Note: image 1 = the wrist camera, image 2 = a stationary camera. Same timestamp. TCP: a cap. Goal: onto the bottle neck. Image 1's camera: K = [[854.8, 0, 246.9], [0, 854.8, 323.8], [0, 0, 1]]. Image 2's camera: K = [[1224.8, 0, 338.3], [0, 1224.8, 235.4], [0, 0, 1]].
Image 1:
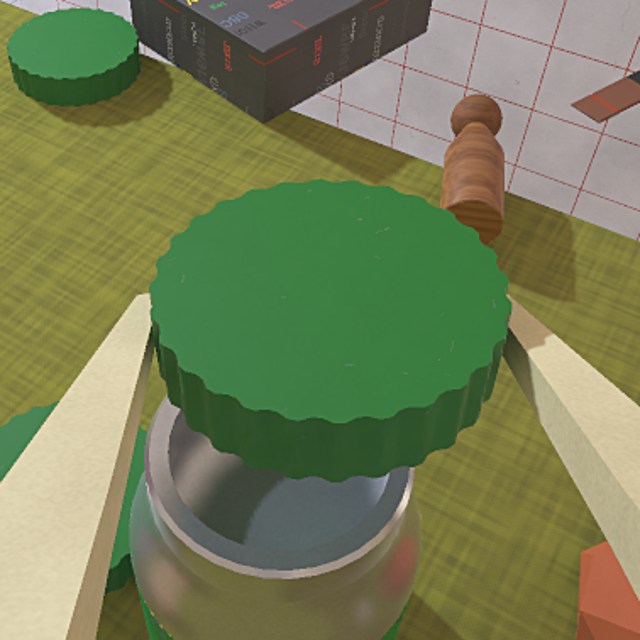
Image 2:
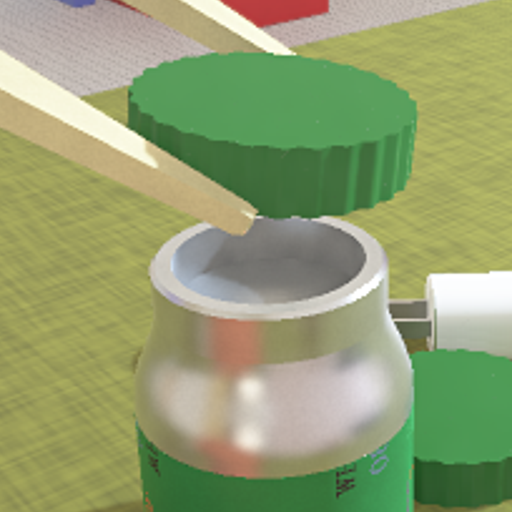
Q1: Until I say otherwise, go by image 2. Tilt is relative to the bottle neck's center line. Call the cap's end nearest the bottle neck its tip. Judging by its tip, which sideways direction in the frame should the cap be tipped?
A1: Right
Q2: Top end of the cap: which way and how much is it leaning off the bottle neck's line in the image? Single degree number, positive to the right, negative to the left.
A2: 6°
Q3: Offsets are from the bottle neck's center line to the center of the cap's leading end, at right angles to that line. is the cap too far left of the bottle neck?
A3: no
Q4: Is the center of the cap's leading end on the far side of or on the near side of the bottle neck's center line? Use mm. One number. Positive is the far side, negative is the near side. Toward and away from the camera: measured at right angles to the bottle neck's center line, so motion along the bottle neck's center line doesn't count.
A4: -8.7
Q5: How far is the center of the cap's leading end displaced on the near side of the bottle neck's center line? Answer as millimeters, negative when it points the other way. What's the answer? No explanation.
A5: 8.7
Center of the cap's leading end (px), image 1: (325, 343)
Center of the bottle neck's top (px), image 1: (279, 447)
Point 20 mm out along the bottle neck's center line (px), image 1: (282, 387)
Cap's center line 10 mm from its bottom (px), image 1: (326, 301)
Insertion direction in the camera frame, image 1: [0.00, 0.65, 0.76]
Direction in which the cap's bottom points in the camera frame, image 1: [0.04, 0.71, 0.70]
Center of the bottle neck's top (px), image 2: (268, 257)
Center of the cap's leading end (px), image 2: (270, 160)
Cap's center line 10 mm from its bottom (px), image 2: (273, 115)
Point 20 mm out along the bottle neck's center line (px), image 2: (265, 175)
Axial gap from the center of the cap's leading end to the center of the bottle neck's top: 27.2 mm
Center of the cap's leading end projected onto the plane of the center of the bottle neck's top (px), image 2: (274, 275)
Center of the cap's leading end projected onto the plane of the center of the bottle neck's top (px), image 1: (315, 427)
